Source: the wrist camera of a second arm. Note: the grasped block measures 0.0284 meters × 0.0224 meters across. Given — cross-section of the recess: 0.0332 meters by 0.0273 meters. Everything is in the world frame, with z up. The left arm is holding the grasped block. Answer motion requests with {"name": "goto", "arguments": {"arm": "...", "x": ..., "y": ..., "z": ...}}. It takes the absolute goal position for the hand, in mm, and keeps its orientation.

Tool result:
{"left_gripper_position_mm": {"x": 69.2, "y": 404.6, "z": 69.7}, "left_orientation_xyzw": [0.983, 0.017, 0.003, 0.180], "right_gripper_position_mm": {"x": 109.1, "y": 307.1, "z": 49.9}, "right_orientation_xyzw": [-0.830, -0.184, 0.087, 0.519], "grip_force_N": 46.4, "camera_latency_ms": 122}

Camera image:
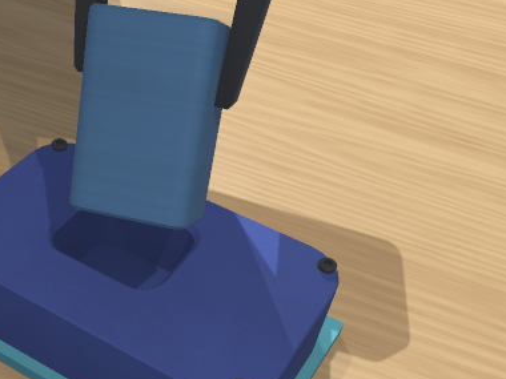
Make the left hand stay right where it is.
{"name": "goto", "arguments": {"arm": "left", "x": 69.2, "y": 404.6, "z": 69.7}}

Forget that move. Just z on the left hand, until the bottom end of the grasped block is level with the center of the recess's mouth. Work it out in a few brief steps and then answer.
Now at {"x": 69.2, "y": 404.6, "z": 69.7}
Move by {"x": 0.0, "y": 0.0, "z": -16.7}
x: 69.2 + 0.0 = 69.2
y: 404.6 + 0.0 = 404.6
z: 69.7 - 16.7 = 53.0
So: {"name": "goto", "arguments": {"arm": "left", "x": 69.2, "y": 404.6, "z": 53.0}}

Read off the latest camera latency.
122 ms
